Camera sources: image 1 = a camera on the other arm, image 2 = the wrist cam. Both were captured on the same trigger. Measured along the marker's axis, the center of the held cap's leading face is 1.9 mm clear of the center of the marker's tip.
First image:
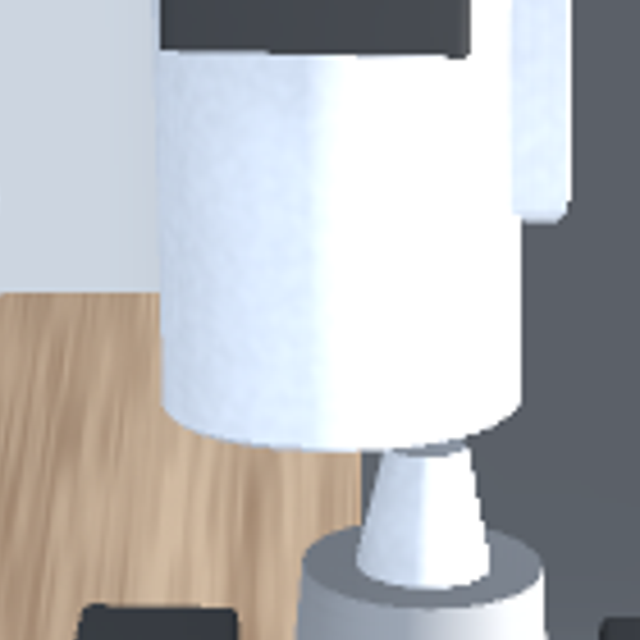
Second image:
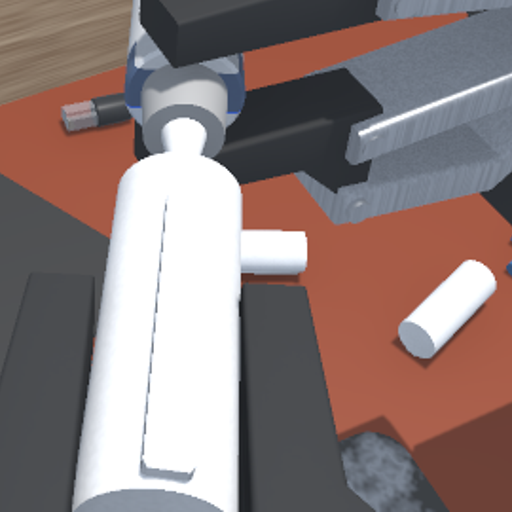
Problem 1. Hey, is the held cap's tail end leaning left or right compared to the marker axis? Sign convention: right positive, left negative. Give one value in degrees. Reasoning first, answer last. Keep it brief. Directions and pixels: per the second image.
Leading end at (179, 196)
30 mm back along its center line: (164, 387)
If it were straight, that would be at (175, 382)
The difference has a component of 11.0 px left
At about 8.85 px/mm, that's 11.0 / 8.85 = 1.2 mm
Its tail end leans asin(1.2 / 30) = 2° that way, so its leading end points right
So: -2

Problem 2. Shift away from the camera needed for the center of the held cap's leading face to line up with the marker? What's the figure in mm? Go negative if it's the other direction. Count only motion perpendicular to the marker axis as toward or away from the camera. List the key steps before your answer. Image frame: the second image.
The second image: leading end at (179, 196), marker at (183, 164)
The first image: leading end at (342, 402), marker at (426, 444)
Let g be the gap along the axis, d the offset away from the second image's camera, and s the offset to the right in the second image
s ≈ -0.4 mm
In the second image it looks 4.3 mm out along the axis: 0.67 g + 0.74 d = 4.3
In the first image it looks 1.9 mm out along the axis: 0.95 g - 0.02 d - 0.32 s = 1.9
Solving: g = 2.0 mm, d = 4.0 mm
So: -4.0

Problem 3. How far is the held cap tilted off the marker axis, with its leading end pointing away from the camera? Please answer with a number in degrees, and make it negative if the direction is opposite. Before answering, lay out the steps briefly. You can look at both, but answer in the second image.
If it were straight, the held cap would be seen about 44° from end-on
It's seen about 46° from end-on
Its tail end leans 46 - 44 = 2° away from the camera, so its leading end points toward the camera
So: -2
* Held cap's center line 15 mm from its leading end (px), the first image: (336, 91)
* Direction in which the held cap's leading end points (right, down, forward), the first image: [0.01, 0.99, 0.16]
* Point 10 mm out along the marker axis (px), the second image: (182, 217)
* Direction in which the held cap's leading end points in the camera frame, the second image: [0.04, -0.62, 0.79]
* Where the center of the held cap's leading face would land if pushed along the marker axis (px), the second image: (179, 186)
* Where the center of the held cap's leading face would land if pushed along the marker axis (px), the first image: (341, 441)

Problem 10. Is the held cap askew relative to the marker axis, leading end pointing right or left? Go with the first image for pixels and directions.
Right

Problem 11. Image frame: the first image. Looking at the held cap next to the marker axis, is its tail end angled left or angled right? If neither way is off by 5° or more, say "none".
none
